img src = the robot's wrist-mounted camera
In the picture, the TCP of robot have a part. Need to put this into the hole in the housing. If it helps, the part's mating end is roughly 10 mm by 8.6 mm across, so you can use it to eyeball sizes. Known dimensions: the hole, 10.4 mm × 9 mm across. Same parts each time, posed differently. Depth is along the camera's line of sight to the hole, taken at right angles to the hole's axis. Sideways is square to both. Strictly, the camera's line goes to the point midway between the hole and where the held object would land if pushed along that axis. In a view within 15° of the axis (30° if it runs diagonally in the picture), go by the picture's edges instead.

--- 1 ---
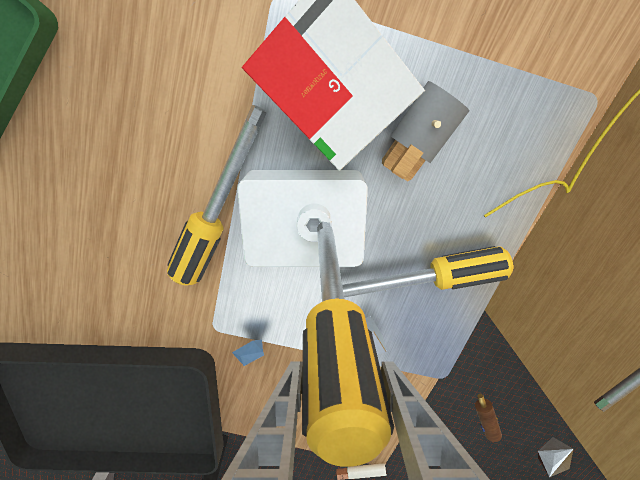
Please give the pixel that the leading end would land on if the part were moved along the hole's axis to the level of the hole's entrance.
(324, 226)
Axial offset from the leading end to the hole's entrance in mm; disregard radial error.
2.5 mm

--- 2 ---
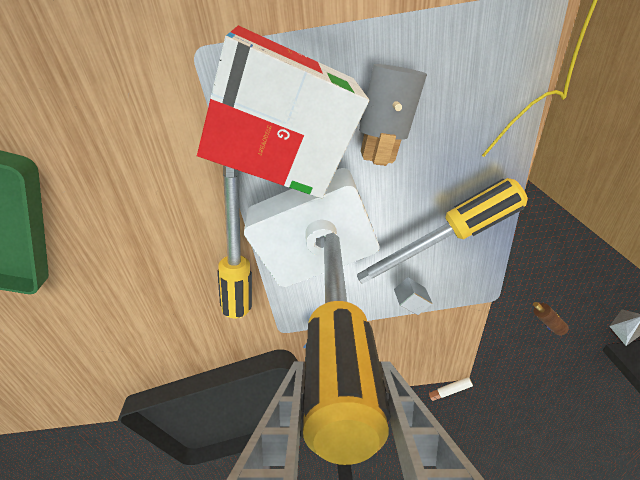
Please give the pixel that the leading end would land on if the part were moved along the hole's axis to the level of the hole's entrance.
(329, 229)
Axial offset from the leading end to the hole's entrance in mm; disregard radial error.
10.9 mm

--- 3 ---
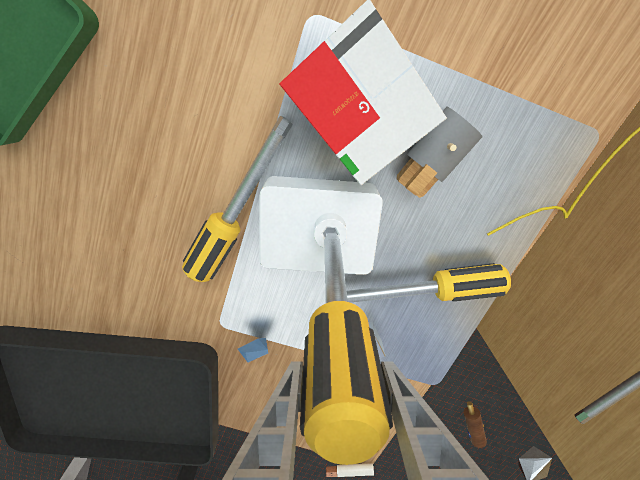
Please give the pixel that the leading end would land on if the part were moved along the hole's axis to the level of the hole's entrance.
(331, 232)
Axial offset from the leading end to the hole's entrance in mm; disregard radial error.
11.6 mm

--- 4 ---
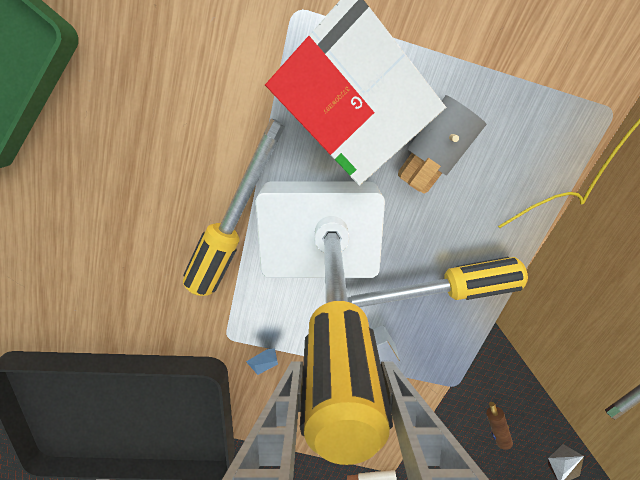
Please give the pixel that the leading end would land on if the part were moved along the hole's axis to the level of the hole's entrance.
(331, 239)
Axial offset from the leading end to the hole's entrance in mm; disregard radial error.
0.1 mm

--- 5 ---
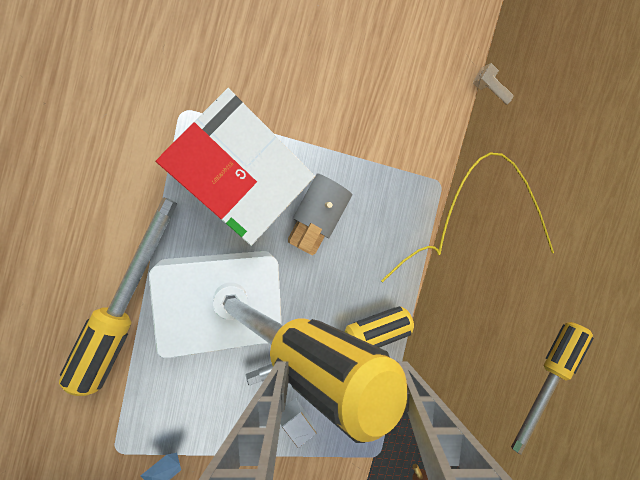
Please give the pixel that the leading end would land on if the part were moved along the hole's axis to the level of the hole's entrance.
(230, 300)
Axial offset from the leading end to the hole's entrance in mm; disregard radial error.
11.8 mm

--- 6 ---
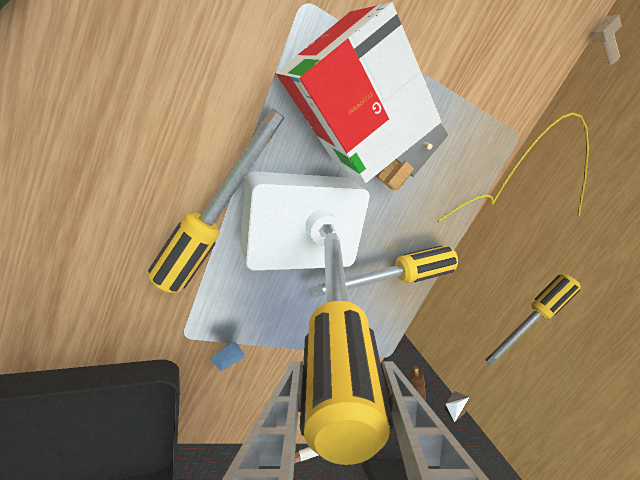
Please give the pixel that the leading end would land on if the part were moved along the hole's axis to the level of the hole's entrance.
(324, 230)
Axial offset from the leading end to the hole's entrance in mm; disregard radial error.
13.1 mm

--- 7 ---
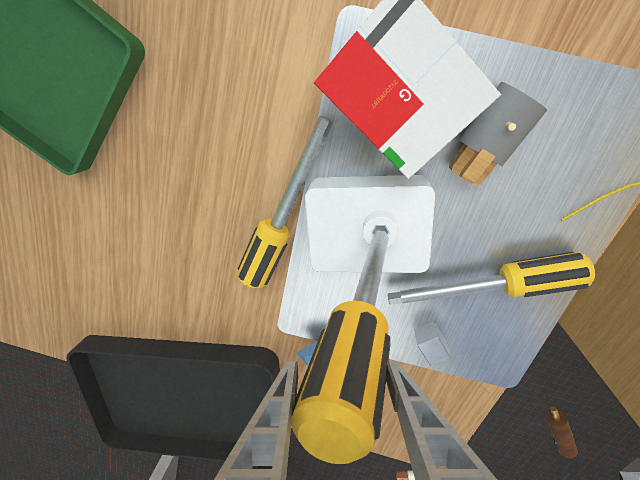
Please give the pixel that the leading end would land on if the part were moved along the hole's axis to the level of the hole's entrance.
(380, 233)
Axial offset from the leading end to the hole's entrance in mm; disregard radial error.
5.5 mm

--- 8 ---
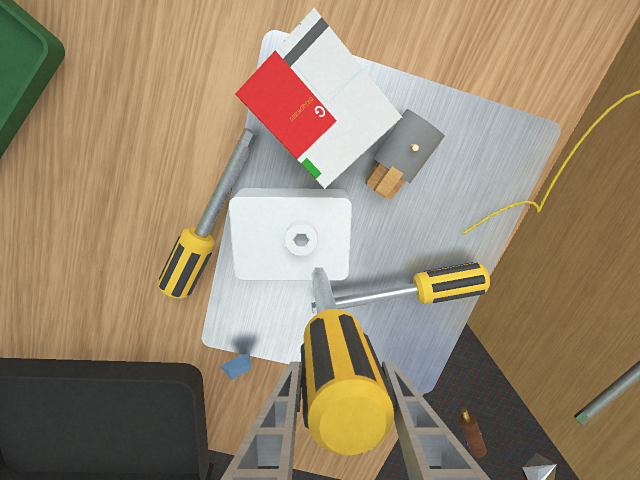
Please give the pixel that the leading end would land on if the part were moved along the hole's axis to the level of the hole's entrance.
(318, 266)
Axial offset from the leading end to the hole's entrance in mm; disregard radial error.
11.8 mm
